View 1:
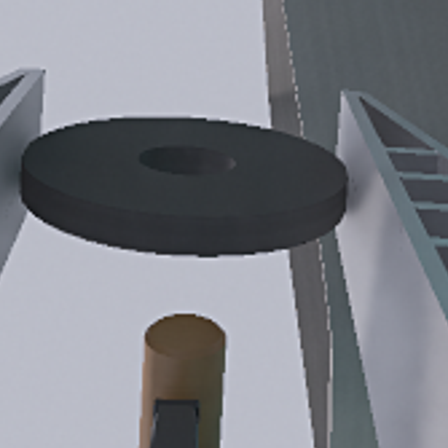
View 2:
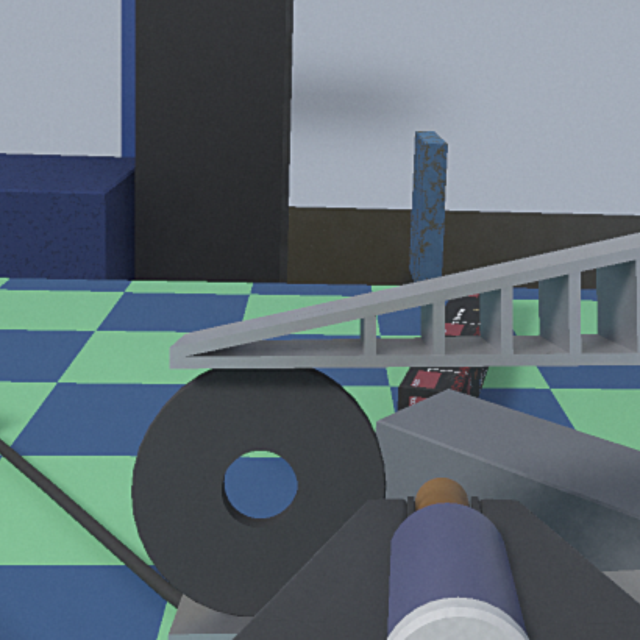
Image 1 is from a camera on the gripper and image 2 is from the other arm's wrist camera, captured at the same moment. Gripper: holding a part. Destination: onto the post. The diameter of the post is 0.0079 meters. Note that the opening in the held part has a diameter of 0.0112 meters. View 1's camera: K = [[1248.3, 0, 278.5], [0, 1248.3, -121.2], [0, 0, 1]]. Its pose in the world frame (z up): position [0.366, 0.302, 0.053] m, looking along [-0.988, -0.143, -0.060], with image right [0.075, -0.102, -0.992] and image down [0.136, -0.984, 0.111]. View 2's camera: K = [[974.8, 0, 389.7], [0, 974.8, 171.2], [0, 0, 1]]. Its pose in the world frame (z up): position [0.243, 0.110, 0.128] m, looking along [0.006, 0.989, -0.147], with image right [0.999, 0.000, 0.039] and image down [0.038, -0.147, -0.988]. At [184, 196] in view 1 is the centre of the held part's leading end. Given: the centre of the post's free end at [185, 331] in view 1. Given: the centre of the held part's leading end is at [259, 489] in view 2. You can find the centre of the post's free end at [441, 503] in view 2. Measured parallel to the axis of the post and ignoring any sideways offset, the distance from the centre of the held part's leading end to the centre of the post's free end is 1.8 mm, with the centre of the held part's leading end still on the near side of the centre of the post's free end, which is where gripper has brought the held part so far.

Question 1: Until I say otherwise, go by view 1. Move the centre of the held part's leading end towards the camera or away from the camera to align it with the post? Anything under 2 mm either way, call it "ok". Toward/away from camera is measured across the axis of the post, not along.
towards

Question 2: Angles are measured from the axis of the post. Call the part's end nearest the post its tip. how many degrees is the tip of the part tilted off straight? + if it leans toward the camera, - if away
+5°

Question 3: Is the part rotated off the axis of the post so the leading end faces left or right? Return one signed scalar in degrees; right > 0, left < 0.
-1

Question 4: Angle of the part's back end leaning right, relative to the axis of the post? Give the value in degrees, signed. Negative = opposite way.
1
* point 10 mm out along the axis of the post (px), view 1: [191, 232]
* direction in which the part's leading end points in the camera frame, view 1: [-0.08, 0.99, 0.07]
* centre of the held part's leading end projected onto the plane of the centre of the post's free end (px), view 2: [257, 493]
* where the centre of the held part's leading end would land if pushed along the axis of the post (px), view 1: [183, 211]
